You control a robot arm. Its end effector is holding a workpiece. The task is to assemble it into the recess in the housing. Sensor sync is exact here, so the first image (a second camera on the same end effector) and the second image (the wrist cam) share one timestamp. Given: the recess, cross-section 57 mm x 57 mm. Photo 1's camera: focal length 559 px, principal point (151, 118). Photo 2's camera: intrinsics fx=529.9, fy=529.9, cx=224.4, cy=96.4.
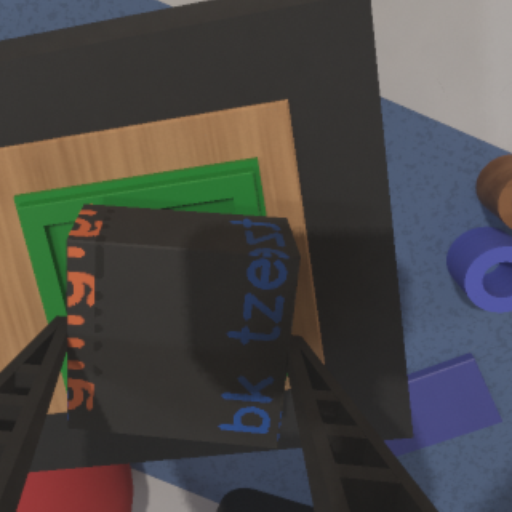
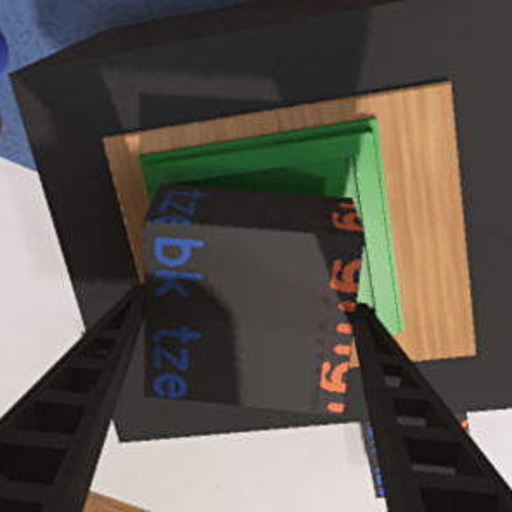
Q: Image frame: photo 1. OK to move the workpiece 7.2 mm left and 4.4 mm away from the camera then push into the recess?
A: Not yet. Roll the workpiece 13° counterclockwise, as seen from its back end. Then make that move, and slide it straight in.
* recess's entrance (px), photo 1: (154, 297)
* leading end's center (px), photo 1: (179, 299)
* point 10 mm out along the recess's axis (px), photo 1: (152, 316)
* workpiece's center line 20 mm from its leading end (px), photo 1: (176, 343)
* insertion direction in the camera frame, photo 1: [0.08, -0.26, 0.96]
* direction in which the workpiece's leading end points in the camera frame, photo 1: [0.08, -0.26, 0.96]
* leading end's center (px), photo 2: (250, 274)
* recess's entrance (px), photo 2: (274, 252)
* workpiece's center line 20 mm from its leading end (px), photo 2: (247, 316)
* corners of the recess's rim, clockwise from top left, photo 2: (168, 183), (353, 155), (377, 319), (205, 338)
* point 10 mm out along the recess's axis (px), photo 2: (275, 270)
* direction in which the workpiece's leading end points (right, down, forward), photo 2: [0.08, -0.26, 0.96]
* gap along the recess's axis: 6.4 mm
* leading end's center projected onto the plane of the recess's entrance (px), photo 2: (250, 262)
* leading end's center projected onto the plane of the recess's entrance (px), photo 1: (179, 287)
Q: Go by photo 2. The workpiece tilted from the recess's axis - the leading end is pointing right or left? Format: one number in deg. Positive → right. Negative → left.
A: 0
